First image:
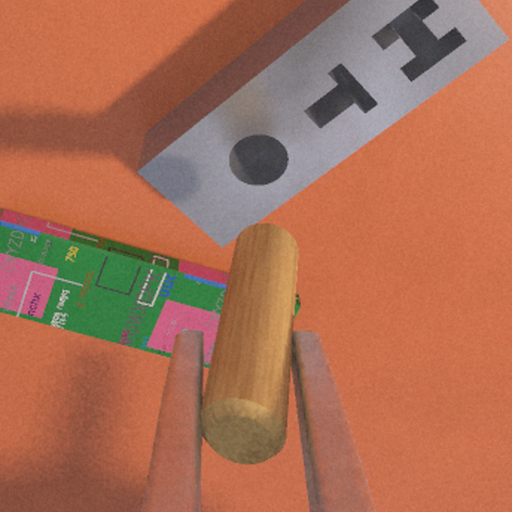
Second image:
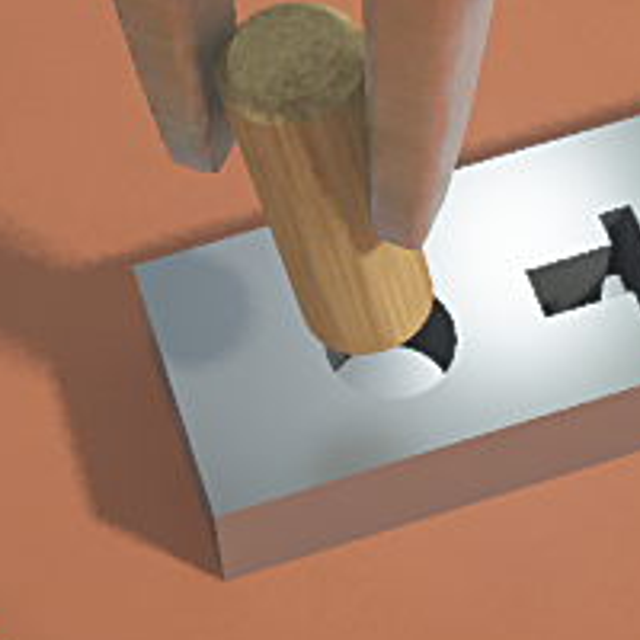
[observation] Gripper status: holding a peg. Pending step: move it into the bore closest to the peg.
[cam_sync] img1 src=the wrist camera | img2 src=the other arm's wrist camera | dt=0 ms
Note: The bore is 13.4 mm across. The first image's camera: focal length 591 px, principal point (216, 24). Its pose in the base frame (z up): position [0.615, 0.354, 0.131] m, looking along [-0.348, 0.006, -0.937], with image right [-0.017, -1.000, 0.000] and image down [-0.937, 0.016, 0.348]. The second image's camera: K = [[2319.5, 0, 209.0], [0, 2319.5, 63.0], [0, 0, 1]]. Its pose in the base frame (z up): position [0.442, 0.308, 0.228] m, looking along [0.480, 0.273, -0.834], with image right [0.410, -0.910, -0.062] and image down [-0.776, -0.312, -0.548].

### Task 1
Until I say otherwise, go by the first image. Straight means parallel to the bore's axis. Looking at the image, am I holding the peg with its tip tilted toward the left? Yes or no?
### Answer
No
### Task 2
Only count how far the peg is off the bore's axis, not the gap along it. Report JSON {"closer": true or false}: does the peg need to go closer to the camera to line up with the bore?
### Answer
{"closer": true}
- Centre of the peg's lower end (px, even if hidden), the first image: (267, 244)
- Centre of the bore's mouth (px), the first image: (258, 160)
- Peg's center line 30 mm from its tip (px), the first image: (248, 381)
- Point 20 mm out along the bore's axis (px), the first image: (265, 219)
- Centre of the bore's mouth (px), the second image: (390, 338)
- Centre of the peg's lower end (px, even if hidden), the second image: (369, 303)
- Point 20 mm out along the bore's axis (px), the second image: (390, 241)
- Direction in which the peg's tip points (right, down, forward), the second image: [0.22, 0.59, 0.77]
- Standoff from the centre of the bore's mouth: 19.4 mm
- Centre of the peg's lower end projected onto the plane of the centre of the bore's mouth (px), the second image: (370, 394)
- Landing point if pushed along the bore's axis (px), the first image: (260, 184)
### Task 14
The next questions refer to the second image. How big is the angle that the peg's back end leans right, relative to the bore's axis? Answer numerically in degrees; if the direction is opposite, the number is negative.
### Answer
-9
